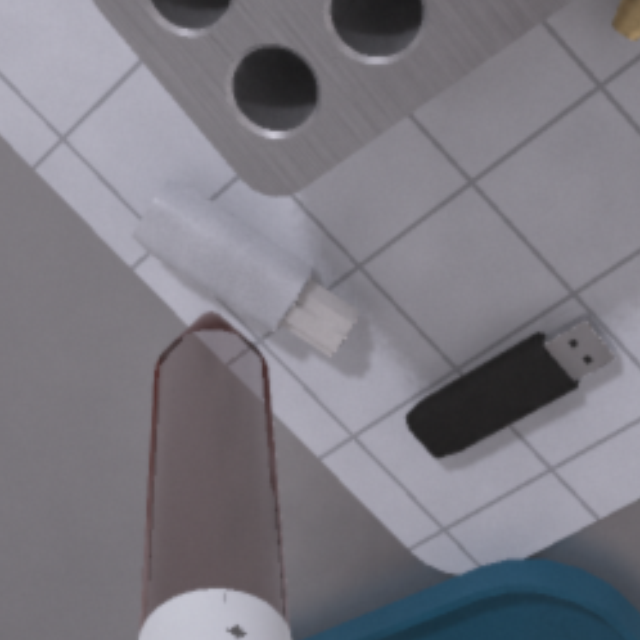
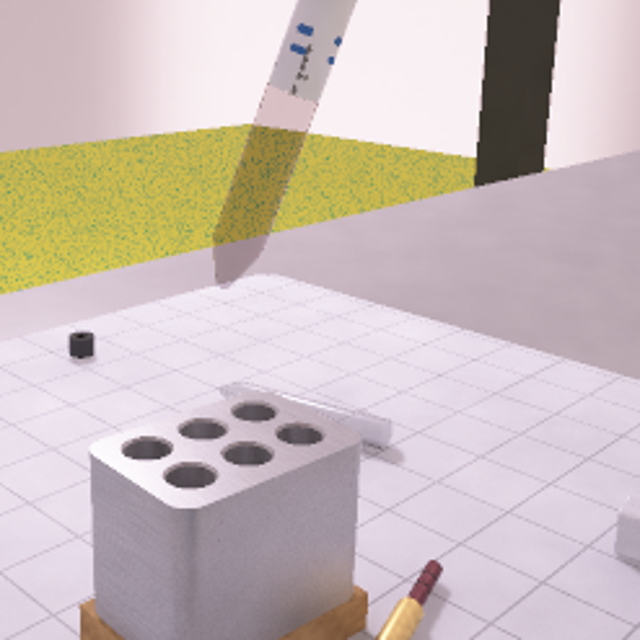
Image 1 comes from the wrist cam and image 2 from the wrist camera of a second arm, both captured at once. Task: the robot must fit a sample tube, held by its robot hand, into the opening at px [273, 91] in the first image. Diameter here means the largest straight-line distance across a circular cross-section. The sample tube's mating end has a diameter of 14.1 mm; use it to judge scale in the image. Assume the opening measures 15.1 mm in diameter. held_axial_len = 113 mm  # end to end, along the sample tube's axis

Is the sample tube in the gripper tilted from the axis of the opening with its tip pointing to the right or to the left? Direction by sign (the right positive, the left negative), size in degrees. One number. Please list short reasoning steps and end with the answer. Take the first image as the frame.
Tip at [210, 322]
50 mm back along its center line: [214, 599]
If it were straight, that would be at [51, 575]
The difference has a component of 157.0 px to the right
At about 9.85 px/mm, that's 157.0 / 9.85 = 15.9 mm
Its back end leans asin(15.9 / 50) = 19° that way, so its tip points to the left
Final answer: -19
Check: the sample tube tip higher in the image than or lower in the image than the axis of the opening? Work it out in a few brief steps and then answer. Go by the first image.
Tip at [210, 322], opening at [273, 91]
Gap along the axis ≈ 61.8 mm
Pushed straight in, it lands at [324, 144]
Its miss has a component of 45.9 px toward the bottom of the picture
Scale that way ≈ 5.5 px/mm
Offset = 45.9 / 5.5 = 8.3 mm
Final answer: lower
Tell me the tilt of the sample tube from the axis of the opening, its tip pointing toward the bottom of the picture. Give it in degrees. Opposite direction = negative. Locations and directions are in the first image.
-1
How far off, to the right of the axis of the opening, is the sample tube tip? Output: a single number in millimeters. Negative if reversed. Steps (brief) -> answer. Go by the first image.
Tip at [210, 322], opening at [273, 91]
Gap along the axis ≈ 61.8 mm
Pushed straight in, it lands at [324, 144]
Its miss has a component of 52.8 px to the right
Scale that way ≈ 5.73 px/mm
Offset = 52.8 / 5.73 = 9.2 mm
Final answer: 9.2
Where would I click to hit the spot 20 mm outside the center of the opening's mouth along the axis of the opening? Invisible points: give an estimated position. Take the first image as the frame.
[238, 135]
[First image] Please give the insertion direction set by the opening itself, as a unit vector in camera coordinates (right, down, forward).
[0.30, -0.47, 0.83]
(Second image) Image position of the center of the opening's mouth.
[190, 474]
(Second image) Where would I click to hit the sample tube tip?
[222, 286]
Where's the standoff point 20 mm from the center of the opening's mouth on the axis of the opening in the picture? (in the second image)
[190, 413]
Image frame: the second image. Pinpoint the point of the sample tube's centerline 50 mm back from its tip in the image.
[285, 113]
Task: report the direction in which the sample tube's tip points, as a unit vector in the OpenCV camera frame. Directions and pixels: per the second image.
[-0.33, 0.90, 0.28]
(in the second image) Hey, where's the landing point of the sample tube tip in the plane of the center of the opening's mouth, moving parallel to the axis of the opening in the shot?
[219, 489]
